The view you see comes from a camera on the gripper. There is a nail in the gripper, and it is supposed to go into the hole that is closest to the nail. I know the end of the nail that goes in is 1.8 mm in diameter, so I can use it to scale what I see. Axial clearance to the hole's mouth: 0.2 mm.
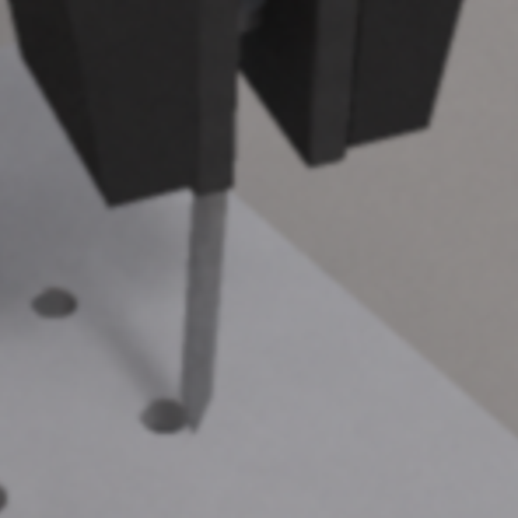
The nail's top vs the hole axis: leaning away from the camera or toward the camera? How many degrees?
5° away
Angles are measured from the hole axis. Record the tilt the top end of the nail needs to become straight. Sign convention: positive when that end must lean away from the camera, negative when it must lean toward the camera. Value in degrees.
-5°
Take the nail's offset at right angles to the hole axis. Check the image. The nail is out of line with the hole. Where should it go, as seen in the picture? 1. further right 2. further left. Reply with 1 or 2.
2
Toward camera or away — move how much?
1.4 mm away from the camera.
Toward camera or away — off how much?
1.4 mm toward the camera.
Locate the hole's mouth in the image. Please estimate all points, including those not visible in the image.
[164, 415]
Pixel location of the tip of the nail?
[193, 432]
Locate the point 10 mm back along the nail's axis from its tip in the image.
[204, 281]
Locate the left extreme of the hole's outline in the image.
[140, 415]
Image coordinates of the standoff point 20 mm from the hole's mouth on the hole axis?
[173, 114]
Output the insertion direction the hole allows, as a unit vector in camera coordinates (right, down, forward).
[-0.04, 0.77, 0.64]
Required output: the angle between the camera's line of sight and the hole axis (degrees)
47
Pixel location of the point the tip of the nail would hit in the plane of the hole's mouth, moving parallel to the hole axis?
[193, 434]
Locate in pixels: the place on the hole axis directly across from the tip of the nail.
[165, 413]
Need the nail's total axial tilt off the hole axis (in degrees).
5
